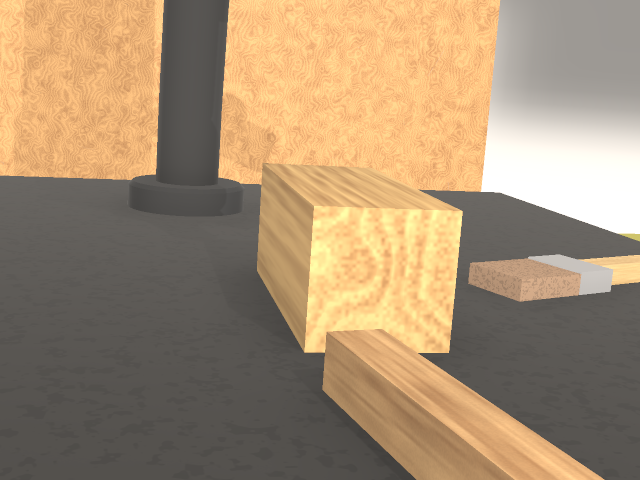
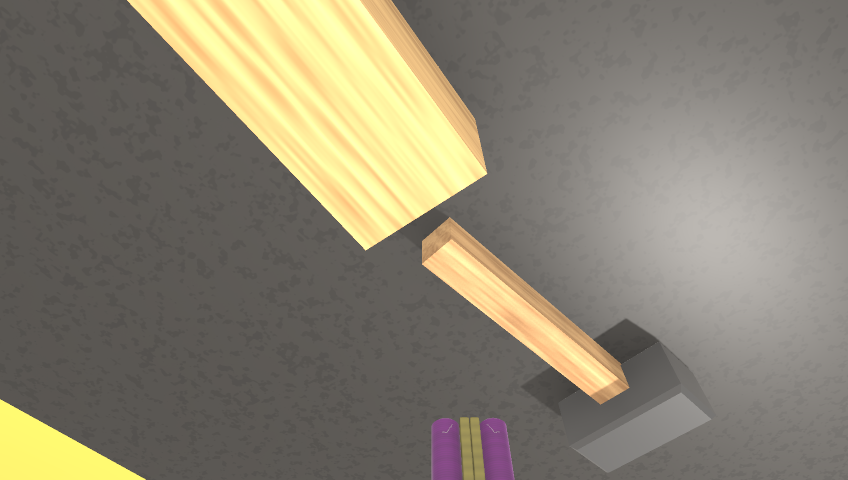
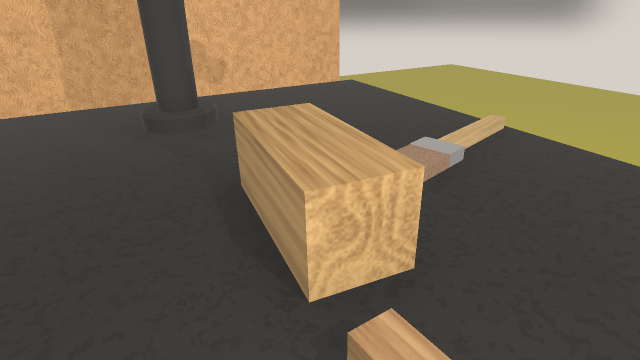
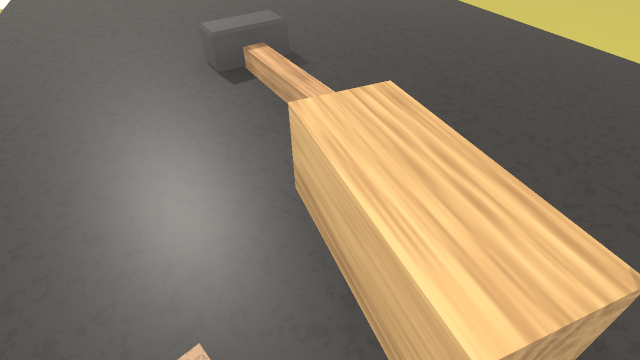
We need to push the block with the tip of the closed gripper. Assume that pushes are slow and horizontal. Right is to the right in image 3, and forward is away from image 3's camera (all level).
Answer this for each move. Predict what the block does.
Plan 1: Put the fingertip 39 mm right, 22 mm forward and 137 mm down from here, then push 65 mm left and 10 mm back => It slides, and turns clockwise by about 30° (seen from above).
